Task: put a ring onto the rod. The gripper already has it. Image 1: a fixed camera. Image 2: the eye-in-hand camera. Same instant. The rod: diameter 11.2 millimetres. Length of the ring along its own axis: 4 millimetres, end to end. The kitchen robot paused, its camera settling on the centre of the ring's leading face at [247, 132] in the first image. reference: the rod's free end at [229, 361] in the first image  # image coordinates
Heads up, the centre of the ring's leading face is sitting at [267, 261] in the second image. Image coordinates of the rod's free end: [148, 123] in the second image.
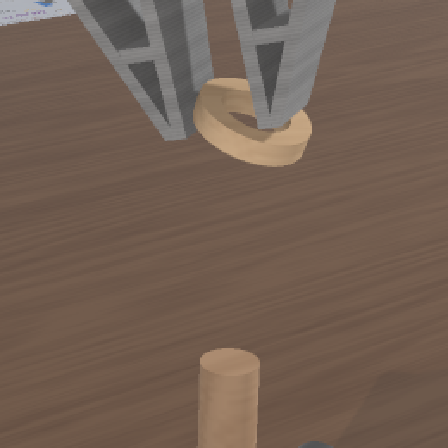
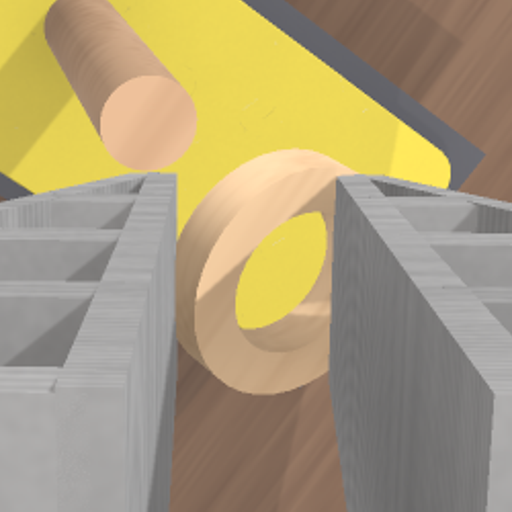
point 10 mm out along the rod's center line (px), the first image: [231, 312]
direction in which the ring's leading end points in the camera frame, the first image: [-0.31, 0.72, 0.62]
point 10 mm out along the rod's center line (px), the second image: [166, 148]
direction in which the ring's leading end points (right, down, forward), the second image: [-0.51, -0.37, 0.78]
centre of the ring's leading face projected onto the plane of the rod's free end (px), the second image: [163, 121]
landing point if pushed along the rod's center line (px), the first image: [238, 362]

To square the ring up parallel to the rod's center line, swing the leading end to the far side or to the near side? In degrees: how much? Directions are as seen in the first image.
11 deg to the near side

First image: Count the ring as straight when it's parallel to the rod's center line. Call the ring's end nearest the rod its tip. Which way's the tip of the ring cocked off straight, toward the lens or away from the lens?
Away

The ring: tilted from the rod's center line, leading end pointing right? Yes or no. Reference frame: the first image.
no

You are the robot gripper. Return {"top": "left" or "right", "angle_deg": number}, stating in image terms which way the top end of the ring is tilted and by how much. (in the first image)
{"top": "right", "angle_deg": 18}

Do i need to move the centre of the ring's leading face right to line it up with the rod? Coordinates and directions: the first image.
no

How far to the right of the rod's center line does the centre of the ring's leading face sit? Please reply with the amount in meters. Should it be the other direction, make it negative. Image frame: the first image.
0.0016

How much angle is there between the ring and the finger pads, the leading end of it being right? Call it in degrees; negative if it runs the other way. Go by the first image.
-34

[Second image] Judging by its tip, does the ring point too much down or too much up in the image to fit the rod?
up
